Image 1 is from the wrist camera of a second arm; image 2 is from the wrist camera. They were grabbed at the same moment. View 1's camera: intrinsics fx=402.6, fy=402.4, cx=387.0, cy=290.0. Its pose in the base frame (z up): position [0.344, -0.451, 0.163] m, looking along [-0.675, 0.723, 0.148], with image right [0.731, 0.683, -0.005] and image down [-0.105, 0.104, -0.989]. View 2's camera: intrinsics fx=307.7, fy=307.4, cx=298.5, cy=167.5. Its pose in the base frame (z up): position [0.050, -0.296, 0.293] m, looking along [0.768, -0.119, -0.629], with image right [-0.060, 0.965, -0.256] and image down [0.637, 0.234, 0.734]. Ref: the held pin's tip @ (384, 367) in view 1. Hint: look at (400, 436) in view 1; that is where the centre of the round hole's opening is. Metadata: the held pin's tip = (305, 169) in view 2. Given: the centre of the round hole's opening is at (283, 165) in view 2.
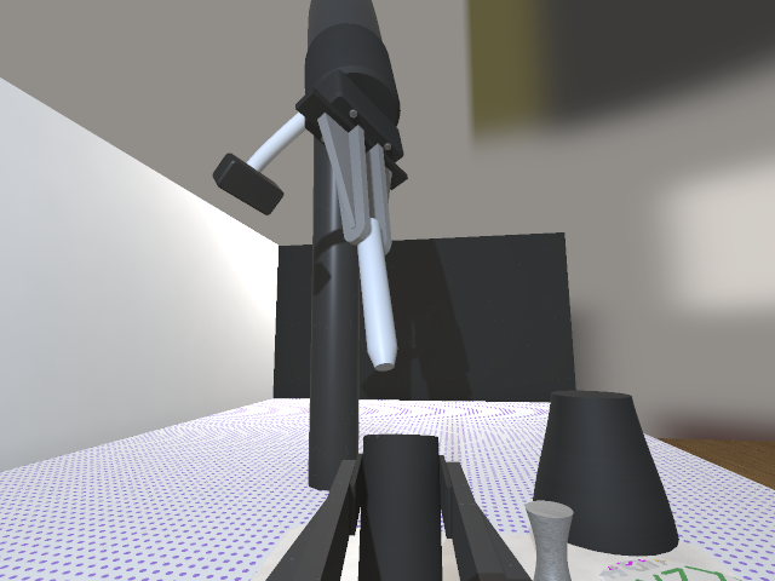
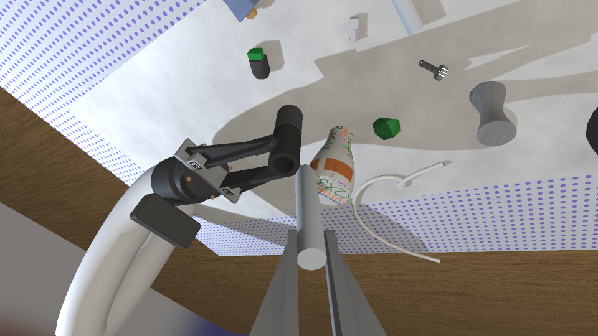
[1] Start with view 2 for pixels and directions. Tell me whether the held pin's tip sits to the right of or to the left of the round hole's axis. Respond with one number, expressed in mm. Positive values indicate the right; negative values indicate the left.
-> 16.8

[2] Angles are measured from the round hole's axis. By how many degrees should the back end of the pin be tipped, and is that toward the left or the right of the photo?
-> 3°, toward the left.

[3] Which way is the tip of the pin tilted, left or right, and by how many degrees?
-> Left, 3 degrees

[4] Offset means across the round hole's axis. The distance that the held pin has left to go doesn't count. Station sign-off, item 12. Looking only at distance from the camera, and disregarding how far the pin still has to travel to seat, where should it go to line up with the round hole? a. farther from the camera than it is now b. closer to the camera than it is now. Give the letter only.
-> a

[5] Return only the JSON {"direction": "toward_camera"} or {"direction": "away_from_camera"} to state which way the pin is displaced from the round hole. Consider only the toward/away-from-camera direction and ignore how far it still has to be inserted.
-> {"direction": "toward_camera"}

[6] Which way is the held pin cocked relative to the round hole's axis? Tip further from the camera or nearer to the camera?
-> further

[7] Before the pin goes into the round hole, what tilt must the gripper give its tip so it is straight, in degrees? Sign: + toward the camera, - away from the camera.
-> +13°
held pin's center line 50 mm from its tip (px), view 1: (373, 277)
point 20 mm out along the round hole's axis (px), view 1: (401, 379)
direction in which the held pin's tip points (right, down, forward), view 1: [0.12, 0.83, -0.55]
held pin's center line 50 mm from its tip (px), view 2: (308, 212)
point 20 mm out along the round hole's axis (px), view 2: (281, 181)
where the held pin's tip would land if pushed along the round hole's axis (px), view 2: (306, 143)
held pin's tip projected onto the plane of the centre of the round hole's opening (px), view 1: (383, 440)

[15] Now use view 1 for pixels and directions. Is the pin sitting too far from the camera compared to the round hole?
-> Yes

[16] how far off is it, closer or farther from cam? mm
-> farther, 28.8 mm
